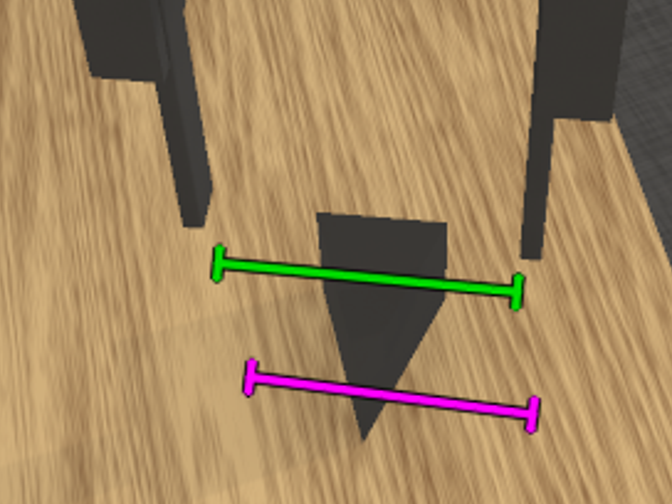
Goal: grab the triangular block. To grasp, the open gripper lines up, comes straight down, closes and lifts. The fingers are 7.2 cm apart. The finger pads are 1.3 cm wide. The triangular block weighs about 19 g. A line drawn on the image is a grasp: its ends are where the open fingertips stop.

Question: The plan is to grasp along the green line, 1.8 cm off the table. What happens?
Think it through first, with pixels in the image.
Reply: Open fingertips: (218, 263) and (517, 292)
Way in: clear.
The fingers overlap it by 1.4 cm from their tips.
Width at the pads: 2.8 cm
Once gripped, the pads press on it about 20° from head-on.
Weight: about 19 g
Center of mass: (375, 305), 0.7 cm horizontally from the middle of where it's gripped
The pads can hold that.
Answer: It's held firmly, and lifts cleanly.
